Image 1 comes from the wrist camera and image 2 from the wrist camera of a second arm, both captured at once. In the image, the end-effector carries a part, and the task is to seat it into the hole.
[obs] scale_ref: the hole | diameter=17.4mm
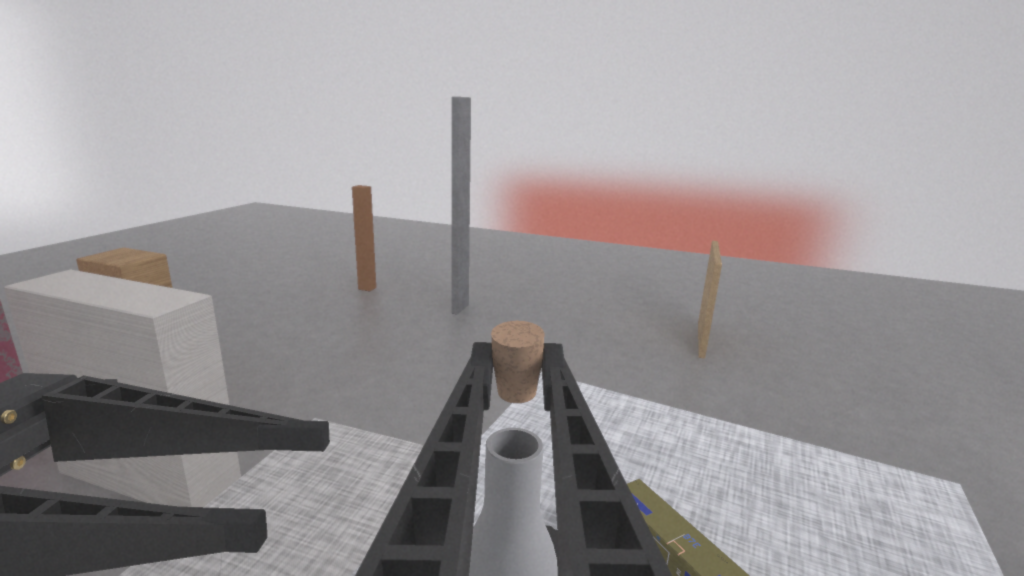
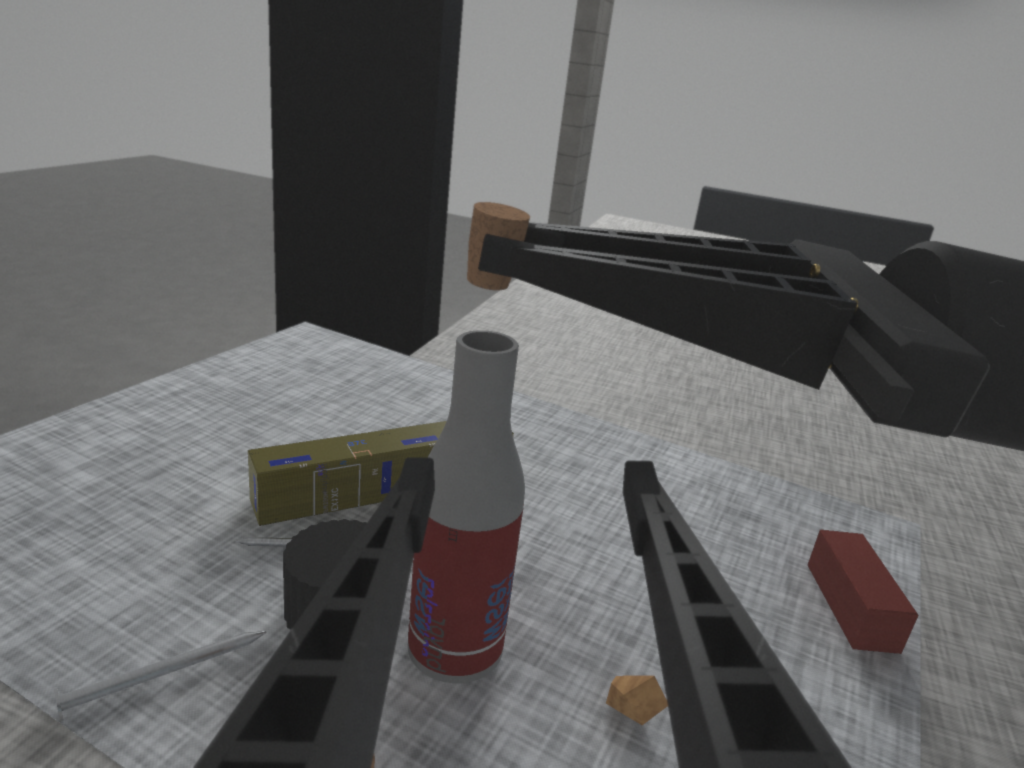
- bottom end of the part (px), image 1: x=517, y=391
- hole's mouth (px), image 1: x=514, y=443
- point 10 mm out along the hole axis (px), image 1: x=515, y=420
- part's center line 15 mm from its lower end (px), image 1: x=517, y=355
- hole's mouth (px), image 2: x=487, y=341
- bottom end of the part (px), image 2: x=487, y=282
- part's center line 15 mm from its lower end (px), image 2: x=496, y=238
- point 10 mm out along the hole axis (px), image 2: x=490, y=313
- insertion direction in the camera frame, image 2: [-0.12, 0.90, 0.42]
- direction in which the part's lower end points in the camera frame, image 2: [-0.21, 0.87, 0.44]
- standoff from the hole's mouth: 20.6 mm
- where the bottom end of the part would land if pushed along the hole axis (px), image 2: x=481, y=340
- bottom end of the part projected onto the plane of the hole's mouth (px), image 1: x=514, y=440

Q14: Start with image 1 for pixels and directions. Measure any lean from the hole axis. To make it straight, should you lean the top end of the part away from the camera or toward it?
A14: away

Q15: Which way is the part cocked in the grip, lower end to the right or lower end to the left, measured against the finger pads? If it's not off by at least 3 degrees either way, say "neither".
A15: neither

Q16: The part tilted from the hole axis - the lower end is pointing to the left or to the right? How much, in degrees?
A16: right, 2 degrees
